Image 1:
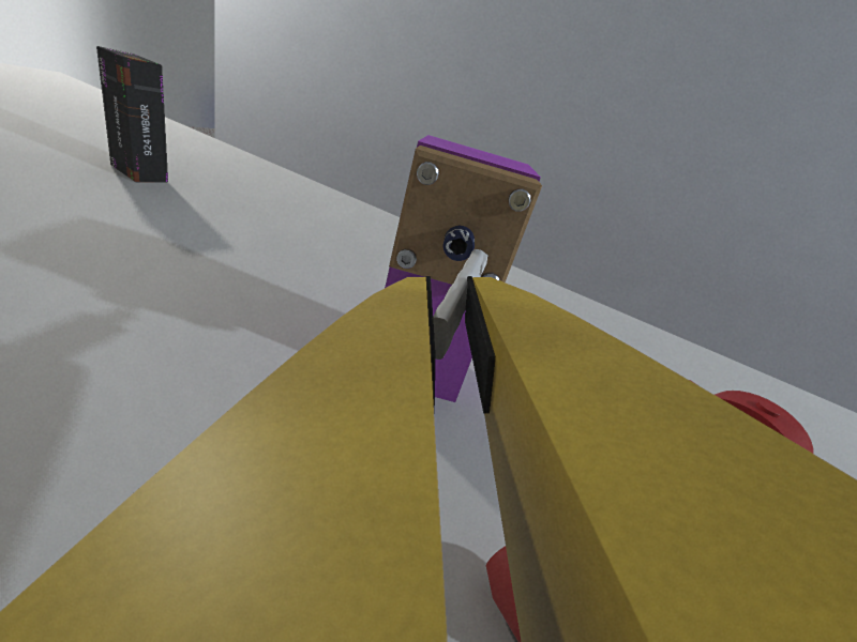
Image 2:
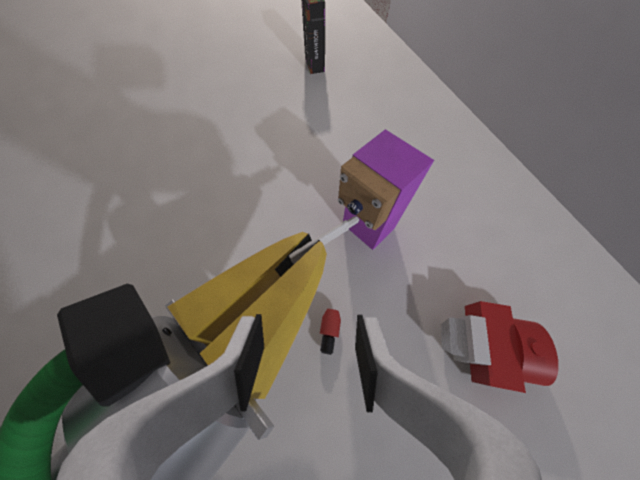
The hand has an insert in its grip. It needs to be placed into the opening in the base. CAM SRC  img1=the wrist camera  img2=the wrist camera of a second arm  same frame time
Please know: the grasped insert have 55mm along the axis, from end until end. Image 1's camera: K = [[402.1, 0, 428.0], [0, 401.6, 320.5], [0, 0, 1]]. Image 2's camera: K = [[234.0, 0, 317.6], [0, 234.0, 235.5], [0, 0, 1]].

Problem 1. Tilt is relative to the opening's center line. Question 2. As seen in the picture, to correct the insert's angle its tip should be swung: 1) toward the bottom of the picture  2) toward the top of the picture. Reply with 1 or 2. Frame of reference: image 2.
2
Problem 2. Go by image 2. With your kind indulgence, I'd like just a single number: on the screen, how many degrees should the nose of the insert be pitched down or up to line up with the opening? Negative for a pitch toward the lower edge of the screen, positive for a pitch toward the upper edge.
+9°
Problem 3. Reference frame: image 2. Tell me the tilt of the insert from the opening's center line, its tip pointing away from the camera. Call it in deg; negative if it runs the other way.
-4
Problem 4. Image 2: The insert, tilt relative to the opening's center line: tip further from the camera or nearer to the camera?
Nearer
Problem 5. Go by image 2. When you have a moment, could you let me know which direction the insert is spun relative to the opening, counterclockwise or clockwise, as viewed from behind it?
Counterclockwise
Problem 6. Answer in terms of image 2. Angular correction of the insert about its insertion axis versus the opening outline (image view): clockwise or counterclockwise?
clockwise
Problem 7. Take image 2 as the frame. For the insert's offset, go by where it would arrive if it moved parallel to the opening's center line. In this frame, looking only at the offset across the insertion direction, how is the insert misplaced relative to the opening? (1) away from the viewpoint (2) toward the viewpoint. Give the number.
2
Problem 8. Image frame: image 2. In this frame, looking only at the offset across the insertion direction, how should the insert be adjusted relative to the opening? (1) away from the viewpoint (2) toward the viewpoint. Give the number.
1
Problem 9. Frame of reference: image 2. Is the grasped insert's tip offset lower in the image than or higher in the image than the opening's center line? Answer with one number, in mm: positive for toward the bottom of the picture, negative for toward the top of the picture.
7.2
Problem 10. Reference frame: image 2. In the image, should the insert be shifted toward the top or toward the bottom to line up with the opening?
Toward the top
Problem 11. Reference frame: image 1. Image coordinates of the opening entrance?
[458, 246]
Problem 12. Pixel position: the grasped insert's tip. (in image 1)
[480, 256]
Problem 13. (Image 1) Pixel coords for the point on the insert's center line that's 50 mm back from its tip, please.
[443, 327]
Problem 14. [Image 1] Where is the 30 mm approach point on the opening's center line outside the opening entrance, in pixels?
[454, 283]
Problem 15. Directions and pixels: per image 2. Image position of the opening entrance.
[351, 210]
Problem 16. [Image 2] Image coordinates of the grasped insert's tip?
[357, 218]
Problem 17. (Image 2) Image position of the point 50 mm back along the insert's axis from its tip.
[297, 256]
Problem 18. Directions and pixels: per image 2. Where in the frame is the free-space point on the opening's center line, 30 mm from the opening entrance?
[321, 236]
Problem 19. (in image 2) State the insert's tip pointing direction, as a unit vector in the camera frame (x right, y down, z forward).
[0.83, -0.51, 0.21]
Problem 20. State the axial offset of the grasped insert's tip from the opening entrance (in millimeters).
1.9 mm
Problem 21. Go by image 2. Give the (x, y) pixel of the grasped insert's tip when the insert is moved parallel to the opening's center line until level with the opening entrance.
[359, 216]
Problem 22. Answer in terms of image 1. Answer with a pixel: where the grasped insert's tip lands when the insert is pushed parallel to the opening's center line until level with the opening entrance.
[480, 254]
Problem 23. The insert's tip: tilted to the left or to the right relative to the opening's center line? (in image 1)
Right
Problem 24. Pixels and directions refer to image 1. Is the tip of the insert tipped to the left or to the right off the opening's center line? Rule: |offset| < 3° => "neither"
Right
